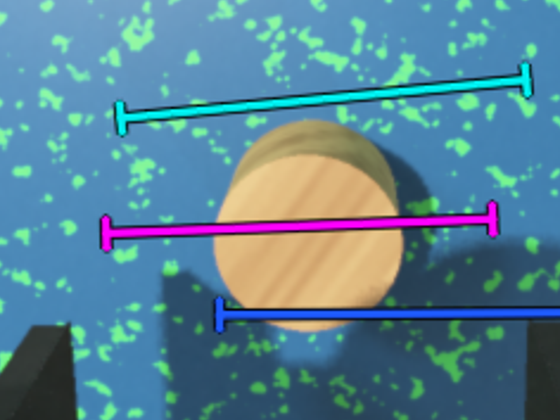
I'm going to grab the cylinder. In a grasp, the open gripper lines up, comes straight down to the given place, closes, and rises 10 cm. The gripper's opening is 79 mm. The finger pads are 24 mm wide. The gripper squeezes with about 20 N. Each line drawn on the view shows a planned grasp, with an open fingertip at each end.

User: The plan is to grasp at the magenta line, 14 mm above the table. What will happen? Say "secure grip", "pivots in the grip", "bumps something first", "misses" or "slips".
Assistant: secure grip
